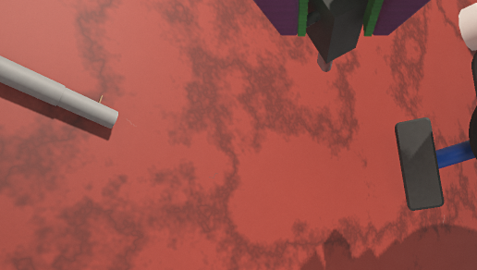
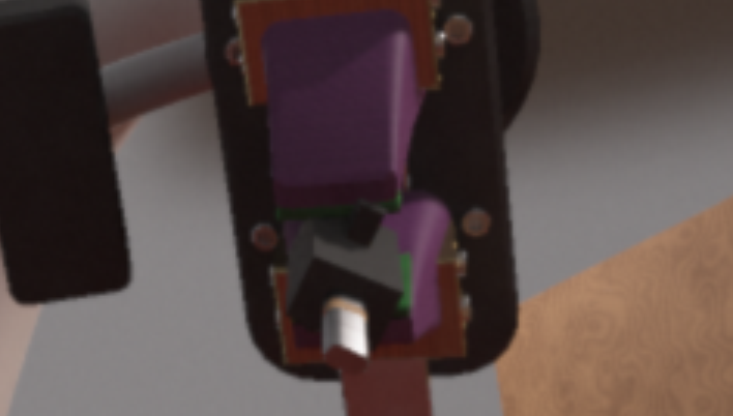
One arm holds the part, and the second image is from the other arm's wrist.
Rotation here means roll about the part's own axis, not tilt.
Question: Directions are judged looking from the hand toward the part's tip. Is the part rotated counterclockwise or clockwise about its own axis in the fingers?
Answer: counterclockwise
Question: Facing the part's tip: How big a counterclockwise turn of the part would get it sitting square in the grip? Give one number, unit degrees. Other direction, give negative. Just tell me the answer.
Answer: +30
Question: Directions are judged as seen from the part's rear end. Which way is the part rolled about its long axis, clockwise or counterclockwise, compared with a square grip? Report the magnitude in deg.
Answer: counterclockwise, 30°
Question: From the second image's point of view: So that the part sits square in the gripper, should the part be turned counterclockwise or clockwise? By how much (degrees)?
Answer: counterclockwise, 30°
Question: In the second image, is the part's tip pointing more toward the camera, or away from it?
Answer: toward
